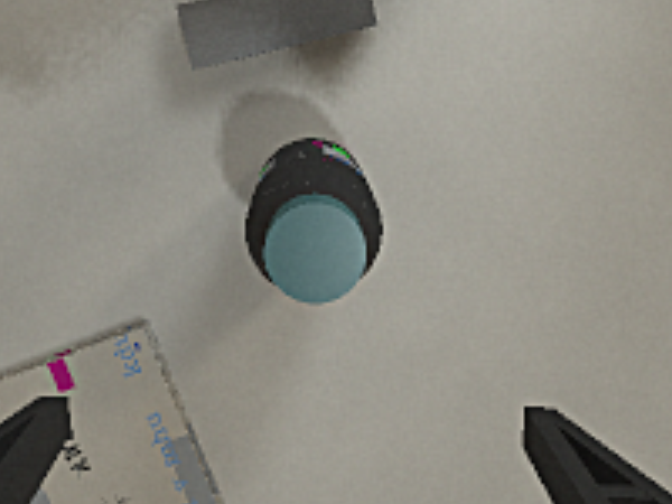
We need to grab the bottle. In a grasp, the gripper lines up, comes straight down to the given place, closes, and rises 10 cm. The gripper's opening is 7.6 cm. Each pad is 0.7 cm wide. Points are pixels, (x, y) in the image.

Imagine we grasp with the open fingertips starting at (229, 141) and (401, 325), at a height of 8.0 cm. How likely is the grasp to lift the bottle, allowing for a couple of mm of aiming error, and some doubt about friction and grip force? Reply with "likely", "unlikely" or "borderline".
likely
